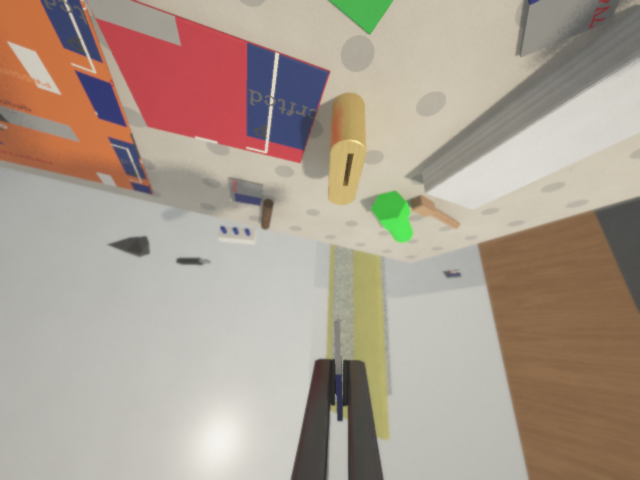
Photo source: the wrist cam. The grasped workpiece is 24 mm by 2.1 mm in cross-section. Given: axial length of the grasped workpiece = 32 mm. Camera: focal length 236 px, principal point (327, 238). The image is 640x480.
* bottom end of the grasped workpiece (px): (337, 320)
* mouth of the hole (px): (347, 171)
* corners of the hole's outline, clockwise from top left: (347, 153), (353, 153), (347, 186), (342, 185)
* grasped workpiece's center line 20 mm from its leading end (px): (339, 372)
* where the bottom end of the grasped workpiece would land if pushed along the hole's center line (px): (340, 185)
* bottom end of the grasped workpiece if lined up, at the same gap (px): (347, 318)
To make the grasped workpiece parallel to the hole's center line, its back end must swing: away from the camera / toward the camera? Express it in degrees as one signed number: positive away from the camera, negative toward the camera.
-6
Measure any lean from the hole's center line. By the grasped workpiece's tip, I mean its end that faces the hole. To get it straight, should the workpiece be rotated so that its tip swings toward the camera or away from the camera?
Away from the camera
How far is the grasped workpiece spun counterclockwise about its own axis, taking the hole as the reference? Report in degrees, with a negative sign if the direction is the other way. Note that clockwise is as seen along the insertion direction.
5
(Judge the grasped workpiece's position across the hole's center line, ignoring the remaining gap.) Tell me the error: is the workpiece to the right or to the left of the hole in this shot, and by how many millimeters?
To the left, 3.8 millimeters
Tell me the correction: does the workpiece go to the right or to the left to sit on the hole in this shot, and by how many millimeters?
To the right, 3.8 millimeters
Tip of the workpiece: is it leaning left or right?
Left.
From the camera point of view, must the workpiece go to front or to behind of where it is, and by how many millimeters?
To front, 12.2 mm
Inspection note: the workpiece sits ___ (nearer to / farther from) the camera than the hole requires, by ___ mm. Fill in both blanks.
Farther from, 12.2 mm
